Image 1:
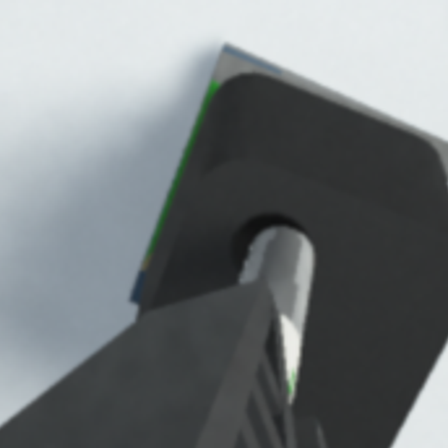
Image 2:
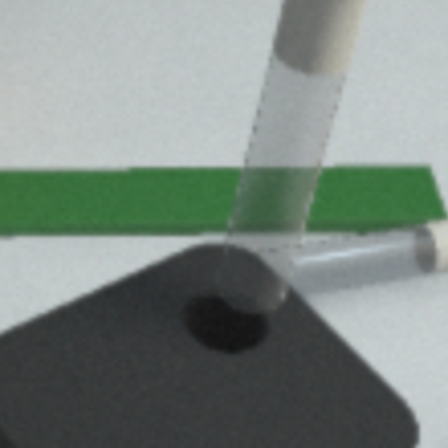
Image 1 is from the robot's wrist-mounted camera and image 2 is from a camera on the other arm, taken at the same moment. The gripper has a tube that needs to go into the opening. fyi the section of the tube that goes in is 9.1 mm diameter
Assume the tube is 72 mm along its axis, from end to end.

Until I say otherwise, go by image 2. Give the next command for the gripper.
Tilt the tube's rear end 8.1° to the near side, pivoting on its tip. Move the tube 2.0 mm left and 0.8 mm to the near side. Then slide it straight in.
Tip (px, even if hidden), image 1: (282, 256)
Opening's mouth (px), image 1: (270, 250)
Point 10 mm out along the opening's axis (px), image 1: (270, 279)
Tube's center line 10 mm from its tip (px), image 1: (276, 278)
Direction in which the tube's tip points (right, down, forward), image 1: [0.07, -0.41, 0.91]
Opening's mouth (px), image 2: (225, 320)
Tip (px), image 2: (249, 293)
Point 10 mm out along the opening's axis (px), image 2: (240, 268)
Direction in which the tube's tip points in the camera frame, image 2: [-0.10, 0.70, 0.71]
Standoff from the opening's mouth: 5.3 mm
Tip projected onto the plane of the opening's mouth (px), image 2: (240, 320)
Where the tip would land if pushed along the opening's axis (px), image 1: (282, 241)
